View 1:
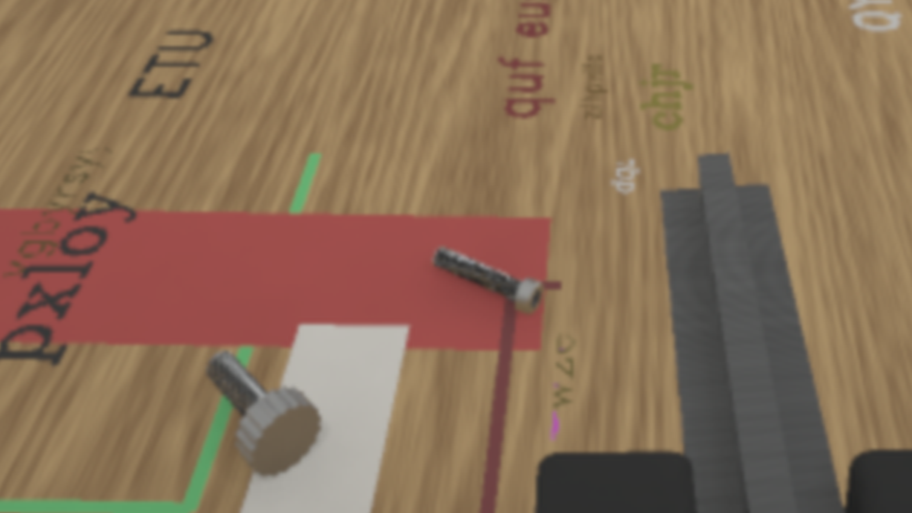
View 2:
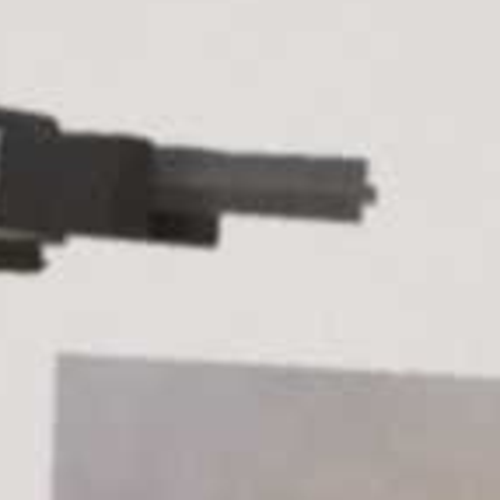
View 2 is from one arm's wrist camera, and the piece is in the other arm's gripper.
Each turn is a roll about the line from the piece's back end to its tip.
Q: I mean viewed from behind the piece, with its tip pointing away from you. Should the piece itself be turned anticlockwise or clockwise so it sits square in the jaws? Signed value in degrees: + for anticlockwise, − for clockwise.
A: -4
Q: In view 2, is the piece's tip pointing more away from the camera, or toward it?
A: toward
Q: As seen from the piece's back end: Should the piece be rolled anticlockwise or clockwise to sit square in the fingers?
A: clockwise
